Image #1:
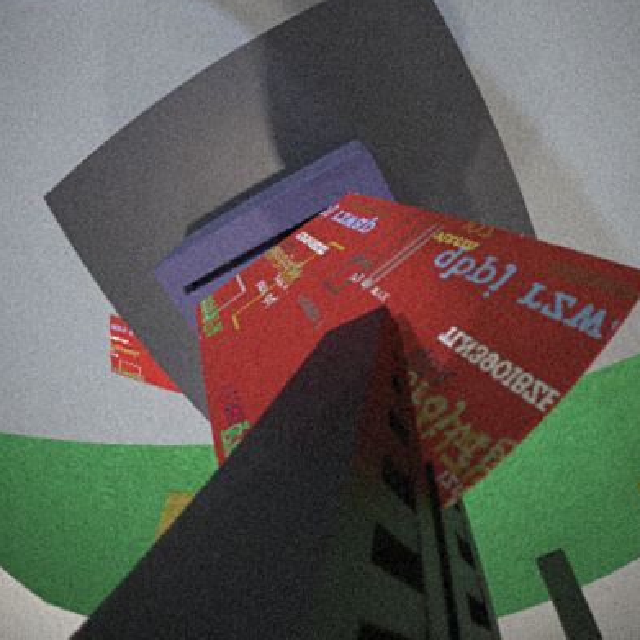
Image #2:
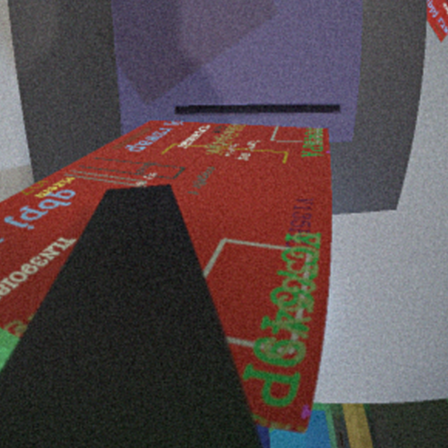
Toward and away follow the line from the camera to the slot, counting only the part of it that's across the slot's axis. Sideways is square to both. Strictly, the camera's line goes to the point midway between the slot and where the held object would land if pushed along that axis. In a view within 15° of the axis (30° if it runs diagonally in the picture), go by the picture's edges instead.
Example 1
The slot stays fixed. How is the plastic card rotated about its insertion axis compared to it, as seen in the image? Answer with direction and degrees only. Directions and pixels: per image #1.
counterclockwise 2 degrees

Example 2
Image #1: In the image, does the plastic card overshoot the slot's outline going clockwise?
No.

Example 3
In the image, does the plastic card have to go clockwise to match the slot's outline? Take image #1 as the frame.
Yes.

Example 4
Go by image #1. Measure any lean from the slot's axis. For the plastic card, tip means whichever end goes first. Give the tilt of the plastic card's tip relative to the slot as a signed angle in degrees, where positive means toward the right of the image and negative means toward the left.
-15°

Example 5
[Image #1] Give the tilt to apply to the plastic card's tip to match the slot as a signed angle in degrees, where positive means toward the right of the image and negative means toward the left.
+15°

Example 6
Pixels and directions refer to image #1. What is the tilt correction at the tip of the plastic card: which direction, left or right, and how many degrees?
Right, 15°

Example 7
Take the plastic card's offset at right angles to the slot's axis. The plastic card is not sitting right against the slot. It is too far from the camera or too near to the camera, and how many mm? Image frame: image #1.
Too near to the camera, by 9 mm.

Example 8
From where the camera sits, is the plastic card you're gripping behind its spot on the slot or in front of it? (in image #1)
In front

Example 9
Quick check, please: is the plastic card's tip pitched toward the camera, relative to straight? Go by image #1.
No

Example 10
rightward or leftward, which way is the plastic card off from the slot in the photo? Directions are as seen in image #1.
rightward

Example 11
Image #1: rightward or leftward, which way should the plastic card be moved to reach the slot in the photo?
leftward
